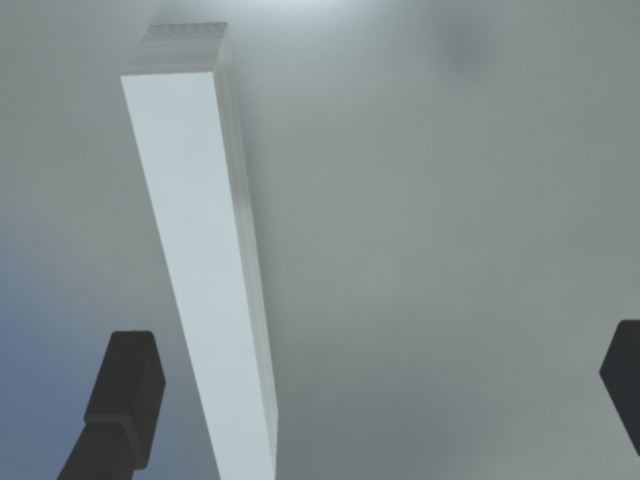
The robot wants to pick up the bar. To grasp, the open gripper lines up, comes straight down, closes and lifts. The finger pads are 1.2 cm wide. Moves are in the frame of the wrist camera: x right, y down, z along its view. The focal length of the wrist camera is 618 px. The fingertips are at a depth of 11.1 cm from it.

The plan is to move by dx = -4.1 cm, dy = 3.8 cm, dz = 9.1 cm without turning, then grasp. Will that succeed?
Yes
